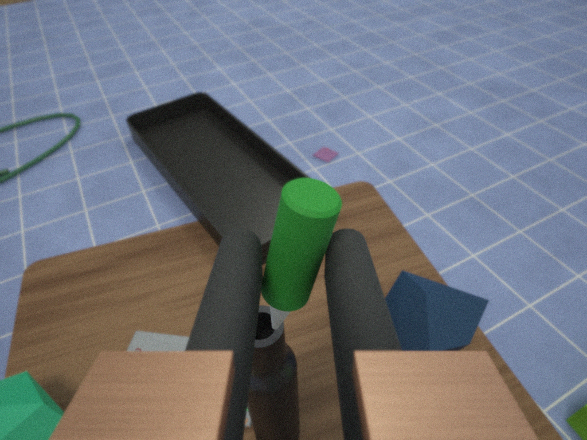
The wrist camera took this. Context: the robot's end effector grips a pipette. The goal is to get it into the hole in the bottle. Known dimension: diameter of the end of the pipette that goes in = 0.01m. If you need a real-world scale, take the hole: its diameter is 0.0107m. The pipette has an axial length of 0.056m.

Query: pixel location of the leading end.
[274, 326]

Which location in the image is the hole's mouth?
[260, 325]

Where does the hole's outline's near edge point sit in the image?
[262, 339]

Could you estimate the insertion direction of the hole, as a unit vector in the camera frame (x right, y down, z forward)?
[0.03, 0.70, 0.71]

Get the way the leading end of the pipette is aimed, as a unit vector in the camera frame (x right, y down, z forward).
[-0.19, 0.73, 0.65]

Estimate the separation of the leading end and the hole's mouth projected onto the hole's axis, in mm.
4.7 mm

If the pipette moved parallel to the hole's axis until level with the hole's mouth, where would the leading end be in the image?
[275, 333]

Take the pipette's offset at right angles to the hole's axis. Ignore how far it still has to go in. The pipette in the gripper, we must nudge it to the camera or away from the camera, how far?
Away from the camera, 4.1 mm.

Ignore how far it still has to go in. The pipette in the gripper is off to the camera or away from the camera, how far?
To the camera, 4.1 mm.

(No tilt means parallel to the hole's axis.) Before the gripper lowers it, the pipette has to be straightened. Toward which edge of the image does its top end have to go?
Left

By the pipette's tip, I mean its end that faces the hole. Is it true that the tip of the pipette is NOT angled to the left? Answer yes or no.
no

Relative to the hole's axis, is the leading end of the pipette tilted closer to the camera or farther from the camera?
closer

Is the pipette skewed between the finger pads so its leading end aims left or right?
left

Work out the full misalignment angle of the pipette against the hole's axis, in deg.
13°
